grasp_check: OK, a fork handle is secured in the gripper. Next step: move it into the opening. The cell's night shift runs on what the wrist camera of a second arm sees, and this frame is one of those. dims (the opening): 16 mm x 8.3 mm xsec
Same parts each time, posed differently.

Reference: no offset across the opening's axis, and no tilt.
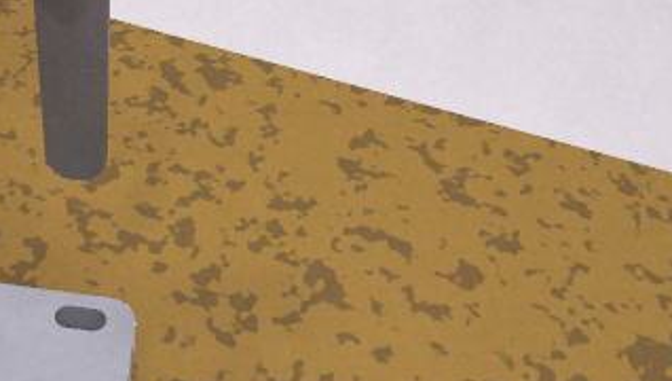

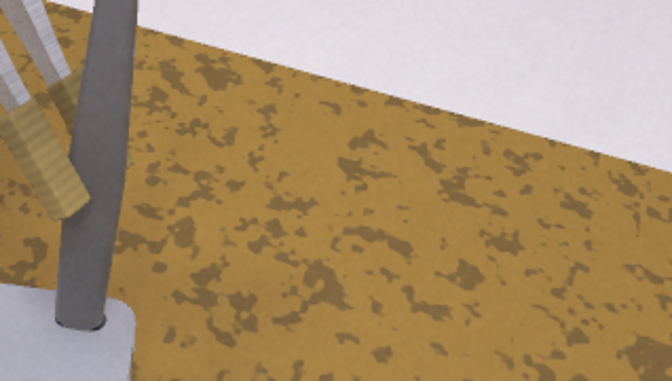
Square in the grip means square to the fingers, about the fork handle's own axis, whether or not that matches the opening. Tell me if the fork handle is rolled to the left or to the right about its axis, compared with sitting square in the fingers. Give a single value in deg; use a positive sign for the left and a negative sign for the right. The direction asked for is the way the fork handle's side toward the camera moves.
-28
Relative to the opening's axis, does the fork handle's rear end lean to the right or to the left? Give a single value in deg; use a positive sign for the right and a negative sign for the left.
5
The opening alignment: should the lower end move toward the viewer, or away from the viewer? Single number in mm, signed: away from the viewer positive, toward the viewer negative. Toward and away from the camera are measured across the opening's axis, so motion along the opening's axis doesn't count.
3
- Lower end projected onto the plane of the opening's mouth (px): (77, 327)

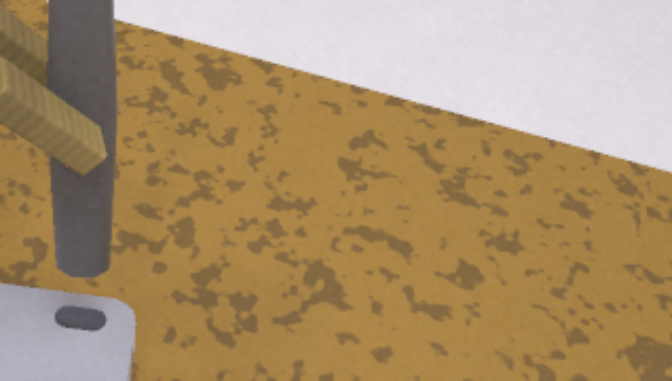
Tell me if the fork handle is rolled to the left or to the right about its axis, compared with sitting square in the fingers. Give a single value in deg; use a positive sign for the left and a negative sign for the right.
12
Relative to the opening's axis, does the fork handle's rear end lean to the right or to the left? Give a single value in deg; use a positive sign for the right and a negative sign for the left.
0
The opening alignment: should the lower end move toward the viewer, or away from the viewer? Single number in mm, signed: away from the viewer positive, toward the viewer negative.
4
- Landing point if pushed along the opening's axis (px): (84, 329)

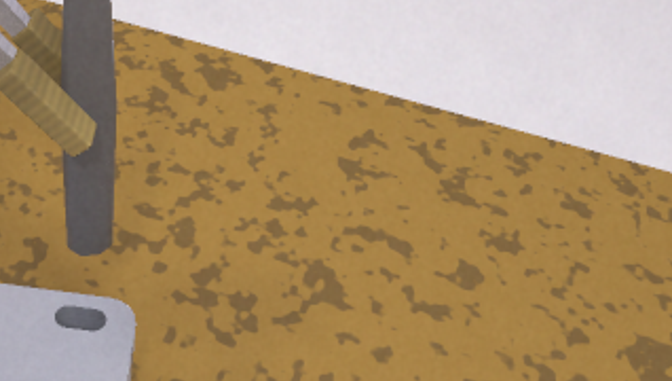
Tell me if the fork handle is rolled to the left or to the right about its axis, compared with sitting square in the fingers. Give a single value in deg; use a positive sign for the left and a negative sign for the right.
-18
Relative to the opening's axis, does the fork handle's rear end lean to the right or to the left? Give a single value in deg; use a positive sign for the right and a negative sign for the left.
0
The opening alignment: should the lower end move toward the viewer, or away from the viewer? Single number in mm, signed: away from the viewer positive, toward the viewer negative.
-22
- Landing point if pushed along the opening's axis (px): (90, 263)

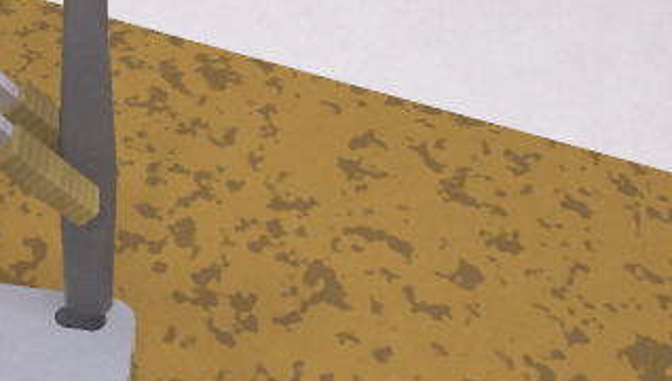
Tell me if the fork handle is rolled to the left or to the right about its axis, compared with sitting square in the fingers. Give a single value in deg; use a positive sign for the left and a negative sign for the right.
8
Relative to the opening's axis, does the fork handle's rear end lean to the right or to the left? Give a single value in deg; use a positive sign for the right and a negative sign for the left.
0
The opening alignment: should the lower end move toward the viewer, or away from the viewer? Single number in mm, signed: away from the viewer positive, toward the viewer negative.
-2
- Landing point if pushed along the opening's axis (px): (88, 312)

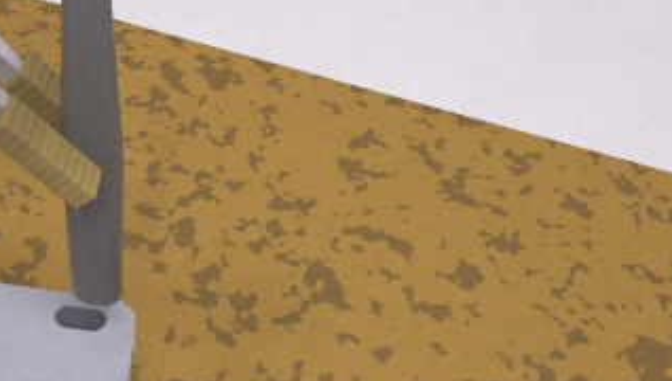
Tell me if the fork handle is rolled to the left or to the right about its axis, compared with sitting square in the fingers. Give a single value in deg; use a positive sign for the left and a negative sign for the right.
-1
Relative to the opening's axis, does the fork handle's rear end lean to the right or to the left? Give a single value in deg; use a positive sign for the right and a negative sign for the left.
-1
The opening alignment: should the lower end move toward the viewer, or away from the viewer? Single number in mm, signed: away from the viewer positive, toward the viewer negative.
1
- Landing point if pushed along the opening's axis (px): (97, 320)

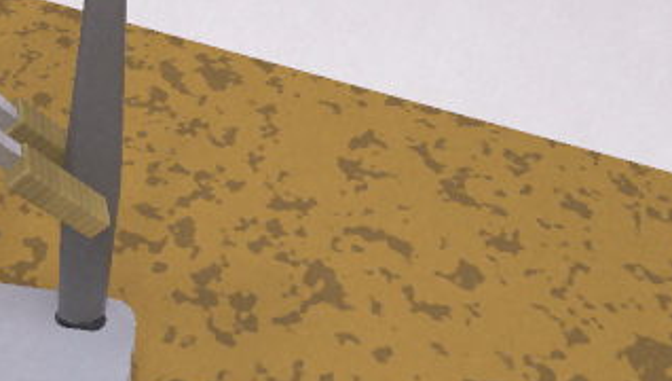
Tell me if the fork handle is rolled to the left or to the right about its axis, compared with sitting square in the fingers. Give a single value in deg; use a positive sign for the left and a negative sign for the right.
0
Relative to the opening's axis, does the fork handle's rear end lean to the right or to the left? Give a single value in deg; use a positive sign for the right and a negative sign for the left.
3
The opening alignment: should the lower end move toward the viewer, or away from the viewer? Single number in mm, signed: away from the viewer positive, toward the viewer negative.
0
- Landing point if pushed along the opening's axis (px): (81, 318)

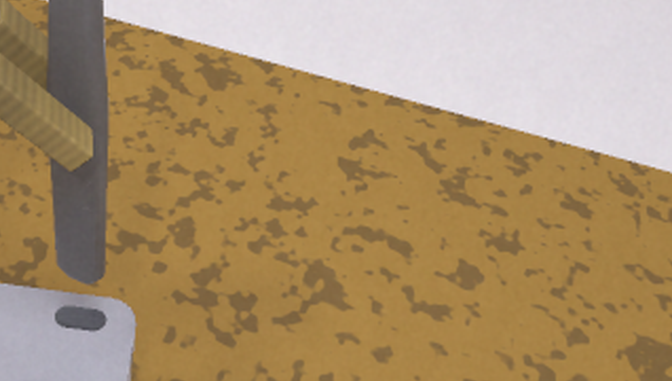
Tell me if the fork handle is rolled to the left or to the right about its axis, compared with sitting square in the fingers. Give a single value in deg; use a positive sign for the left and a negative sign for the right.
30
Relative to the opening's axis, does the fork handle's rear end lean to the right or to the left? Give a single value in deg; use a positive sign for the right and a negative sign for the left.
0
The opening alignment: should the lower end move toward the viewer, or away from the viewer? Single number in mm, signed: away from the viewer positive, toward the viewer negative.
0
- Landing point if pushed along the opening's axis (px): (81, 318)
